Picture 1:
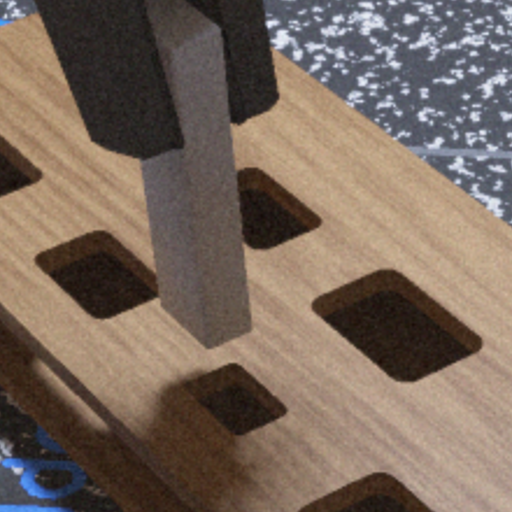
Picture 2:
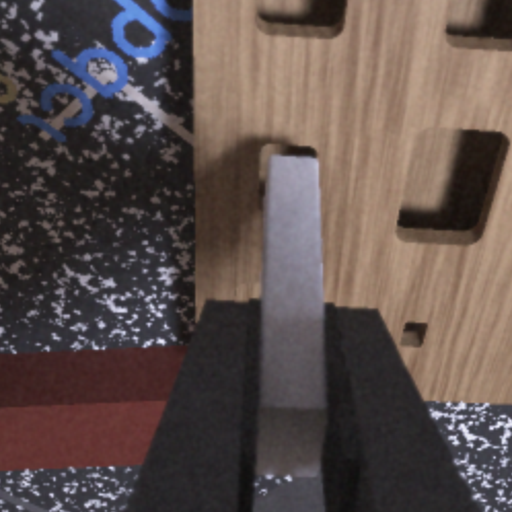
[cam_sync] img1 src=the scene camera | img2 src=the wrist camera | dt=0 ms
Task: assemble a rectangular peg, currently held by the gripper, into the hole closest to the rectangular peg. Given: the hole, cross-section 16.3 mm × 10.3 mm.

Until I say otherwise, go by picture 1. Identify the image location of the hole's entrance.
(236,398)
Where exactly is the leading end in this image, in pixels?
(206,317)
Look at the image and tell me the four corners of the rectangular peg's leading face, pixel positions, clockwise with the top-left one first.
(158,304), (204,284), (254,330), (208,350)
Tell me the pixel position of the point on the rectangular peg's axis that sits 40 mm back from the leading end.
(176,80)
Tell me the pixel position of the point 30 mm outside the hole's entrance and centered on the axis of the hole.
(217,234)
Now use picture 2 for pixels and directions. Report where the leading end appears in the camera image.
(289,190)
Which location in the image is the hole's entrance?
(286,180)
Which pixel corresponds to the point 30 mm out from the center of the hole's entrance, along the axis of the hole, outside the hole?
(285,297)
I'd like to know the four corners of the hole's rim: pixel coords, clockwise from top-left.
(261,143), (318,146), (310,215), (257,212)
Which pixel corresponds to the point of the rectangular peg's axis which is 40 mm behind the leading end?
(288,381)
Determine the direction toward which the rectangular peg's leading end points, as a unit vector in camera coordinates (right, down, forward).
[-0.01, -0.63, 0.78]
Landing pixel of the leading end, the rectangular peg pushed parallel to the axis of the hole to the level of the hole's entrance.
(290,151)
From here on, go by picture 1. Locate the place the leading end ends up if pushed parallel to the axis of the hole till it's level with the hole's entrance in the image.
(213,376)
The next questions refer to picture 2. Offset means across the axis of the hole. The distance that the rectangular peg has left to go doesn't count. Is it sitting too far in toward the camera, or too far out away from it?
Too far in toward the camera
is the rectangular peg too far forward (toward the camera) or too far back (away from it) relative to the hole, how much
too far forward, 6.7 mm
